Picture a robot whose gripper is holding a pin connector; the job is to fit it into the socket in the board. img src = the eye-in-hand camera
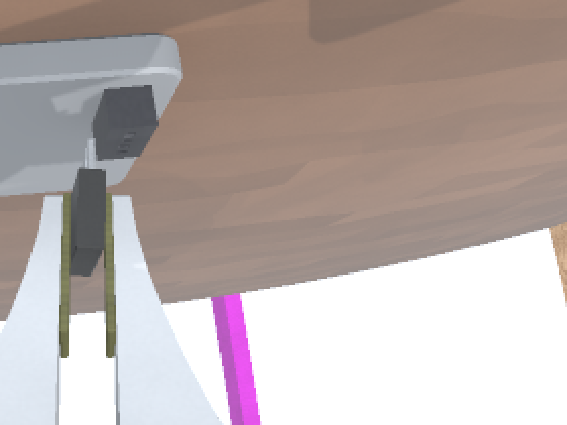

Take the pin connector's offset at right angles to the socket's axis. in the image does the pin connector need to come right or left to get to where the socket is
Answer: right

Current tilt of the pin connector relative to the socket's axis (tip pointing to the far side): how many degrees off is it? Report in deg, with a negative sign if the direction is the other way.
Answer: 12

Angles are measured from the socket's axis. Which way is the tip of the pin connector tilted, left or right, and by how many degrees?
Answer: Right, 8 degrees

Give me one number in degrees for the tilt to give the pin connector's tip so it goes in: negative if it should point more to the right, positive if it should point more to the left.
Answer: +8°

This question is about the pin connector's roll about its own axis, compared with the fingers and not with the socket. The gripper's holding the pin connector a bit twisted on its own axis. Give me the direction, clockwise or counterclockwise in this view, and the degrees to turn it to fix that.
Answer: Counterclockwise, 7°

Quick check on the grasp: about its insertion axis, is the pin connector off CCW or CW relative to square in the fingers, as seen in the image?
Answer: CW
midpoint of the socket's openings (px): (125, 144)
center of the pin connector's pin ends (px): (87, 154)
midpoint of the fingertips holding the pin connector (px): (87, 207)
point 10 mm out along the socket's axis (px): (133, 198)
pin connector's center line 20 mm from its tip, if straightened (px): (102, 266)
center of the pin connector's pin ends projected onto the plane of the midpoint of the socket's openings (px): (86, 147)
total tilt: 14 degrees
